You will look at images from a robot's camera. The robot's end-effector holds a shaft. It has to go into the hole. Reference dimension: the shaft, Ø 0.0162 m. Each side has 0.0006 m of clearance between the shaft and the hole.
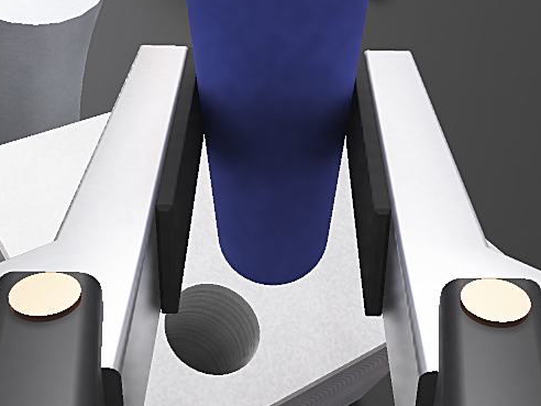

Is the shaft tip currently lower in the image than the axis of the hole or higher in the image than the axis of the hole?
Lower

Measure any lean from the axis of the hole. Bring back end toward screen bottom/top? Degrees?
Toward screen top, 11°

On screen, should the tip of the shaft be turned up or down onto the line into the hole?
down

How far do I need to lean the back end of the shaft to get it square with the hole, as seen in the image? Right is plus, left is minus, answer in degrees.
18°

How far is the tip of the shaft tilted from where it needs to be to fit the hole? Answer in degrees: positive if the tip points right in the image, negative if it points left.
+18°
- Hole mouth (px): (212, 328)
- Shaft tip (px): (273, 232)
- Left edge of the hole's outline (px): (164, 320)
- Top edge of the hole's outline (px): (215, 284)
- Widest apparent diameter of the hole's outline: 99 px
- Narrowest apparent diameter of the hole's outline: 87 px
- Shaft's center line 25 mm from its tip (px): (274, 162)
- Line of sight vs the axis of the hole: 29 degrees
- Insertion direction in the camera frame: [-0.35, 0.53, 0.77]

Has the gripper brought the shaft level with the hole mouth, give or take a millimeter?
No
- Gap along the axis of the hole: 36 mm
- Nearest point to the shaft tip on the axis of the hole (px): (279, 228)
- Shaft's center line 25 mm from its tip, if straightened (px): (336, 136)
